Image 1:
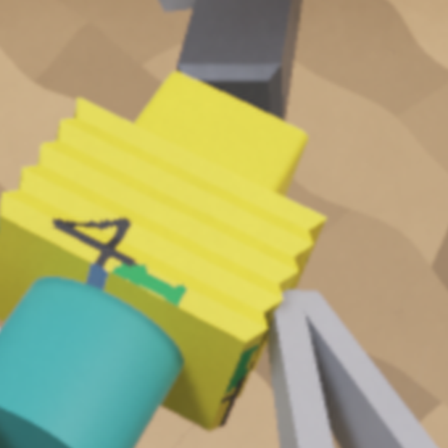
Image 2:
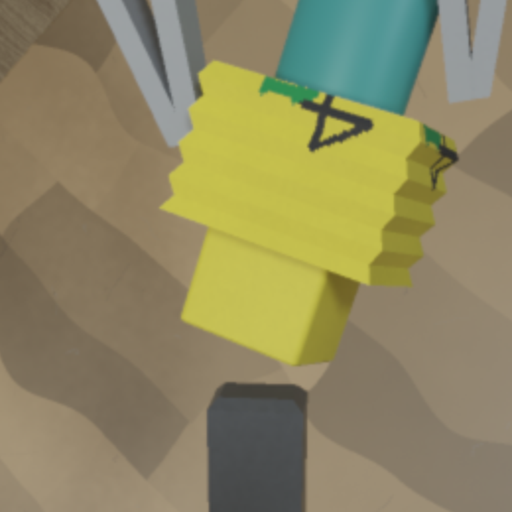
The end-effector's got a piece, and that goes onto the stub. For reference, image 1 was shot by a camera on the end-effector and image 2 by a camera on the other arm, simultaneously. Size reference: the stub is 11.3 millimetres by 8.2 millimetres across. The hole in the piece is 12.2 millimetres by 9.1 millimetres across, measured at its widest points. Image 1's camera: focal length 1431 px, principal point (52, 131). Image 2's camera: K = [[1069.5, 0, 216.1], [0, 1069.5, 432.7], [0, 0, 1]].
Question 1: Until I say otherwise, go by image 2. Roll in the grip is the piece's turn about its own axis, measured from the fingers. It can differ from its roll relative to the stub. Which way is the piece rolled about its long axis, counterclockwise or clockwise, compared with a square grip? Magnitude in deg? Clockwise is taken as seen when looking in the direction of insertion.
11° clockwise
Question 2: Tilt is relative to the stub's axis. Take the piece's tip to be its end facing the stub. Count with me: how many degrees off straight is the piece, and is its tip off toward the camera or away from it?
6 degrees, toward the camera.
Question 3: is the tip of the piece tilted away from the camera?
no
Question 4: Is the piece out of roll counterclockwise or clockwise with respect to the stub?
clockwise
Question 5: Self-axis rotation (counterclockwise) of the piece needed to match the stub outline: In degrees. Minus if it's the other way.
20
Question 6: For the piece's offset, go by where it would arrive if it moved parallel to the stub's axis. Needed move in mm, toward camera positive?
1.4 mm
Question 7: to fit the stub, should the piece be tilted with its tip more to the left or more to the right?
right
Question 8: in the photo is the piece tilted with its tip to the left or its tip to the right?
left
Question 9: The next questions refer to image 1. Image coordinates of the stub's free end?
(229, 103)
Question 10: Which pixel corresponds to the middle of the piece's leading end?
(226, 141)
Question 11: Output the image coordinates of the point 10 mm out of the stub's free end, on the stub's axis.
(219, 151)
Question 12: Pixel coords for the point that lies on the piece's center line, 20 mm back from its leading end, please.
(146, 265)
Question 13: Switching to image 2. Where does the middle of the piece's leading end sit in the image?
(257, 341)
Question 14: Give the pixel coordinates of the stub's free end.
(258, 390)
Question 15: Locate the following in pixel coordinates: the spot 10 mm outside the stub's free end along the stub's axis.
(258, 309)
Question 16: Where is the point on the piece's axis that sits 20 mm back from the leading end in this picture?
(311, 176)
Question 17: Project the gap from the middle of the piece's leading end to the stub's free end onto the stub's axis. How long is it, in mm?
5.7 mm
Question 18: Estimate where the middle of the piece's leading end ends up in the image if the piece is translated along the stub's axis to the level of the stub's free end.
(257, 386)
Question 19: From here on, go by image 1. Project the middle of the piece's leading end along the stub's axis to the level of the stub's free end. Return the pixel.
(232, 114)
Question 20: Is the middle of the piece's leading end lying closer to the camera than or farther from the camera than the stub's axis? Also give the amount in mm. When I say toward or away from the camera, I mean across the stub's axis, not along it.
1.3 mm farther
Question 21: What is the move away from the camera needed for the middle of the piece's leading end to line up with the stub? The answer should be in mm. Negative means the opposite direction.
-1.3
